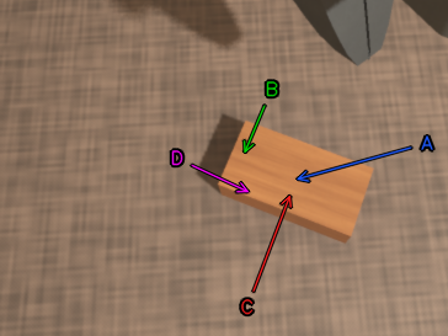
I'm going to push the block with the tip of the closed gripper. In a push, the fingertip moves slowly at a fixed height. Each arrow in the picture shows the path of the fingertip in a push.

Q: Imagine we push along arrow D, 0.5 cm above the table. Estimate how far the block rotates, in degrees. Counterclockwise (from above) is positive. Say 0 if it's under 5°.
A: 8
